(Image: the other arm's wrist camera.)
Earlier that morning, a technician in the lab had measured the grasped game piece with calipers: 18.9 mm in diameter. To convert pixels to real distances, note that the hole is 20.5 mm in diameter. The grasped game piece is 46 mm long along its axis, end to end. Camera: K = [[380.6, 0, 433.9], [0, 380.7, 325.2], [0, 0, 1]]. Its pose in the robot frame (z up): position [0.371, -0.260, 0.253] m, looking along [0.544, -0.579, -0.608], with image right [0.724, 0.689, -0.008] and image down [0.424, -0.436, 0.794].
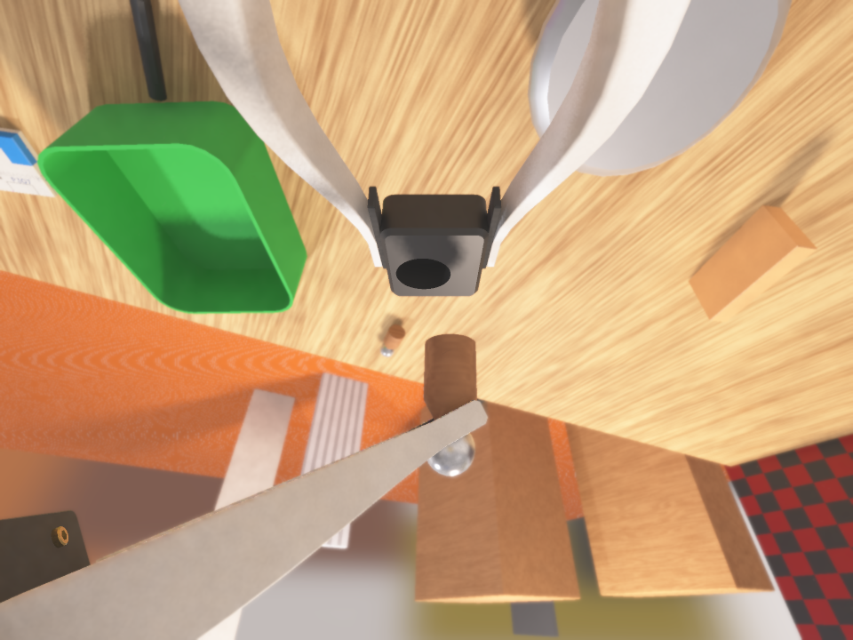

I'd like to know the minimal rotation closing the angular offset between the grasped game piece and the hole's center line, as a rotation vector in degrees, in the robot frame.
[-3, -1, 0]
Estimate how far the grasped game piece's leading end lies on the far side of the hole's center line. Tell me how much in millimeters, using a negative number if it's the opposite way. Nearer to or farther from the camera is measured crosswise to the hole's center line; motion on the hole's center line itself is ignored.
+10.2
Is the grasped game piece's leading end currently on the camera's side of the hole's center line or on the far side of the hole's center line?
Far side
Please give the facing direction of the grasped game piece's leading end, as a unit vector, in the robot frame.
[-0.16, 0.19, -0.97]
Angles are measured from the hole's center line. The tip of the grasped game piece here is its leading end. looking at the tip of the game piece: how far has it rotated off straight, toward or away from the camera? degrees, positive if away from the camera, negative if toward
-3.1°
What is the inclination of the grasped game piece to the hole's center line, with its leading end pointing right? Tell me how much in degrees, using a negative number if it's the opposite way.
+1.2
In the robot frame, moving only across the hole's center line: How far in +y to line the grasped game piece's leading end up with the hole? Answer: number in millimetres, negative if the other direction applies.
+0.3
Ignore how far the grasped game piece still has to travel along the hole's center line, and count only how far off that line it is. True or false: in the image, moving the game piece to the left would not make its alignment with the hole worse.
True
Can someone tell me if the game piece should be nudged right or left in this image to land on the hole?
It should be nudged left.
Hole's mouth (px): [423, 274]
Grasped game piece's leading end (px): [450, 342]
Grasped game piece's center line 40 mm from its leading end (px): [449, 456]
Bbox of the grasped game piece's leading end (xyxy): [426, 333, 474, 350]
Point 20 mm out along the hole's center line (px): [422, 322]
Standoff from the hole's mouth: 23.3 mm
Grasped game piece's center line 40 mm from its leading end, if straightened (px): [452, 455]
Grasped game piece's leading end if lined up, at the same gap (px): [422, 331]
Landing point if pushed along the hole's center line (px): [449, 289]
